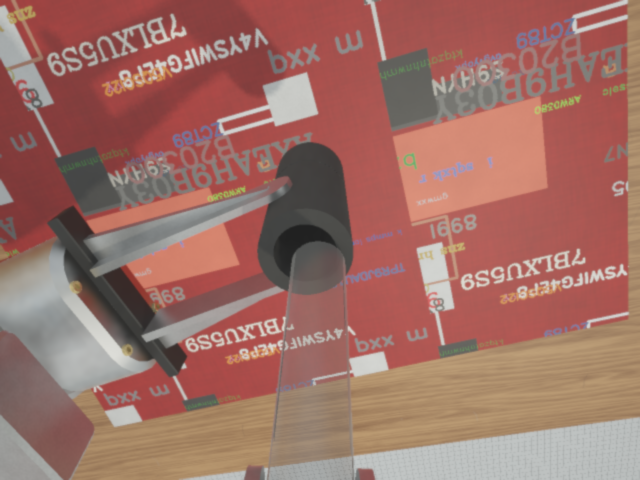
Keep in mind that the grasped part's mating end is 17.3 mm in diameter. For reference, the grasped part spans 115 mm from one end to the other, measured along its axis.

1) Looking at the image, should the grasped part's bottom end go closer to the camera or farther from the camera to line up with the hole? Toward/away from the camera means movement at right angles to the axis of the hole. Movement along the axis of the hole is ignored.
closer
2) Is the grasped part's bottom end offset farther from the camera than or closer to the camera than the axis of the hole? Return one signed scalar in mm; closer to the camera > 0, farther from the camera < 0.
-2.0
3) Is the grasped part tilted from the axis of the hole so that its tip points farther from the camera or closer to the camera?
closer
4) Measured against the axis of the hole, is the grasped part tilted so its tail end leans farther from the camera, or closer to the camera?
farther
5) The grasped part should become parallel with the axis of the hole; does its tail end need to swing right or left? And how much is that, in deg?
1° right
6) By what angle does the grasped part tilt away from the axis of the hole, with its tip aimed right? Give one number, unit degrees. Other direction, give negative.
1
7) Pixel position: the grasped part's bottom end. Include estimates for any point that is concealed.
(318, 262)
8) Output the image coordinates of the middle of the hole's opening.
(305, 253)
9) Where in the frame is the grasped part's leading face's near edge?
(319, 242)
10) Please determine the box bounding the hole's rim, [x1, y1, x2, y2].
[273, 224, 337, 281]
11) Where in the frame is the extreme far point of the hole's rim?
(304, 281)
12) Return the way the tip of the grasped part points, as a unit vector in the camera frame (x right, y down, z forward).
[0.03, -0.55, 0.84]
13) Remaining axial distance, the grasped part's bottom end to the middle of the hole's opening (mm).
2.0 mm
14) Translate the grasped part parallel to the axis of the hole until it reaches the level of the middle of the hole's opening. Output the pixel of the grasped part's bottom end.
(318, 259)
